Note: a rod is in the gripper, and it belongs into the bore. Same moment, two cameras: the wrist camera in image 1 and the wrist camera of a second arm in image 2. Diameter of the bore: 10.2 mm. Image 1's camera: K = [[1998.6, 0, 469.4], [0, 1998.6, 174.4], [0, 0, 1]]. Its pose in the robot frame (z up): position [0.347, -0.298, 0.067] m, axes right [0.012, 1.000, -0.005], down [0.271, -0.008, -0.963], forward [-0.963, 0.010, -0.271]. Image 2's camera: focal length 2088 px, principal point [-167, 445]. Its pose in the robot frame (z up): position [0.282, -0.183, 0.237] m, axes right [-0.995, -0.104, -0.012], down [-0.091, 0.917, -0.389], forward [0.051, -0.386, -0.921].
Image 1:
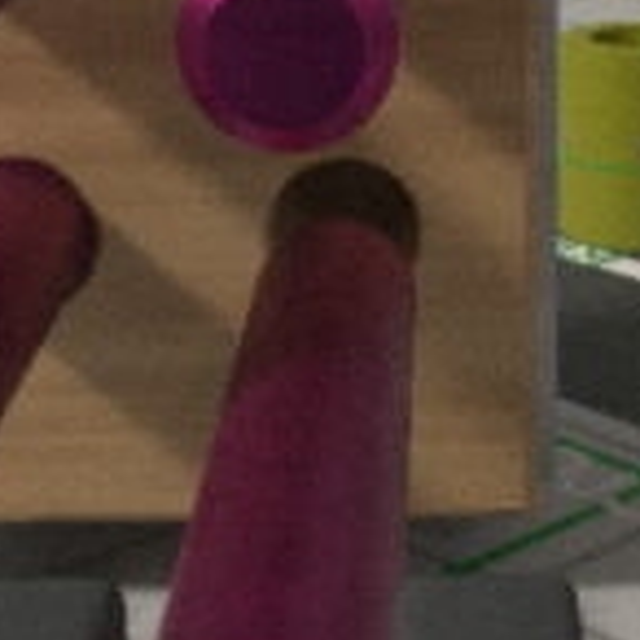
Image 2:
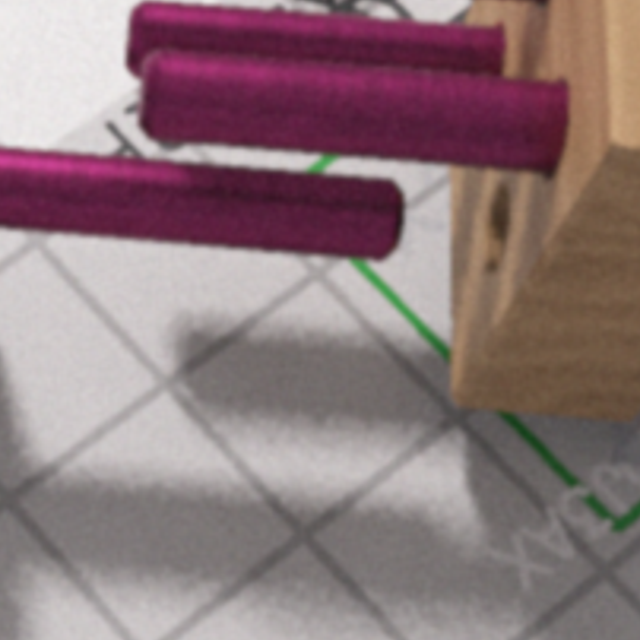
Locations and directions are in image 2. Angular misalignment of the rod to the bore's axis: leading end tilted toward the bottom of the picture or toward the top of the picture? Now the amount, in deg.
0 deg
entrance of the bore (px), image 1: [344, 233]
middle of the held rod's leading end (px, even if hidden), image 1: [337, 288]
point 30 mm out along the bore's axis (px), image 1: [316, 408]
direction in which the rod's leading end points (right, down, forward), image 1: [-0.01, -0.27, 0.96]
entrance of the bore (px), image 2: [496, 228]
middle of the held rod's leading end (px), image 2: [399, 221]
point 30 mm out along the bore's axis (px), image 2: [230, 205]
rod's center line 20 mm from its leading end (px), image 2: [222, 206]
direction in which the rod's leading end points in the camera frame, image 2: [0.99, 0.09, -0.05]
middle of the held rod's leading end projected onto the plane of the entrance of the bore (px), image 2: [496, 229]
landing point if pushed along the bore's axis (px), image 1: [345, 235]
